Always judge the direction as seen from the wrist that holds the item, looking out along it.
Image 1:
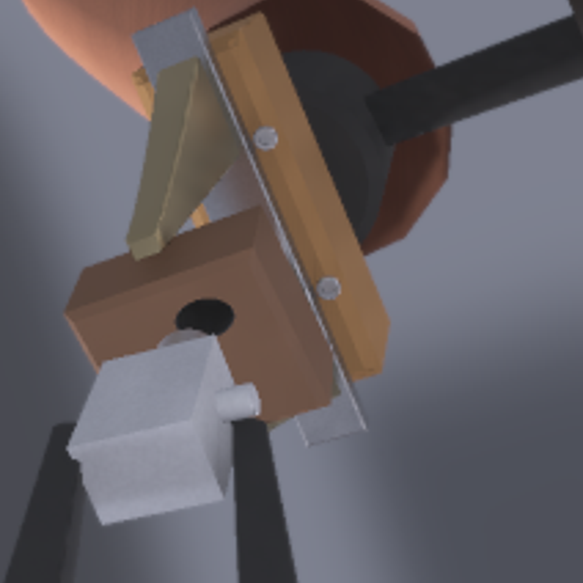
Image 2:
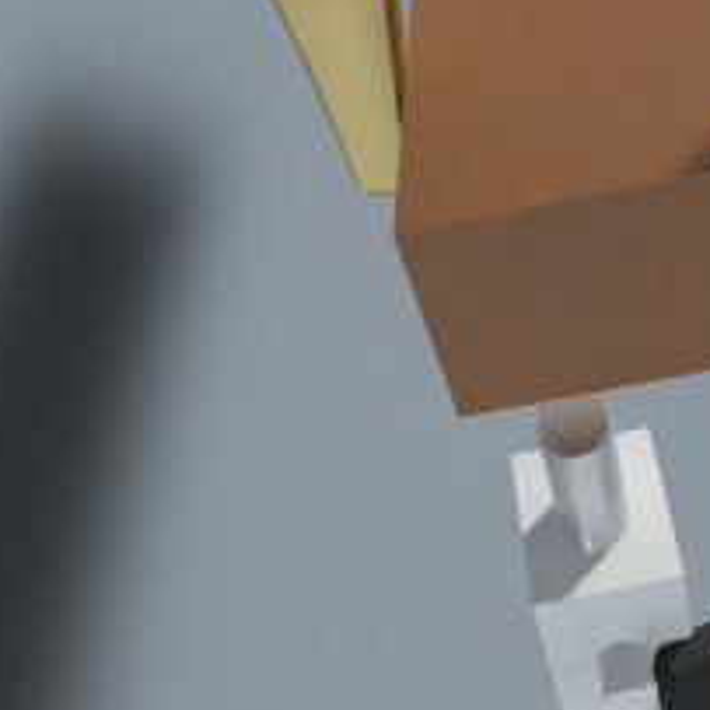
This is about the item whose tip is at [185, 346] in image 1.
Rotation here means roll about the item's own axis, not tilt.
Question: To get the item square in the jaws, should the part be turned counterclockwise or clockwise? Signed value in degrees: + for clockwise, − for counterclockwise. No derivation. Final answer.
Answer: 18
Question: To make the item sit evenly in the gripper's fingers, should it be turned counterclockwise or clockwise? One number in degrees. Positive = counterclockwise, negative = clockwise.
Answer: -18
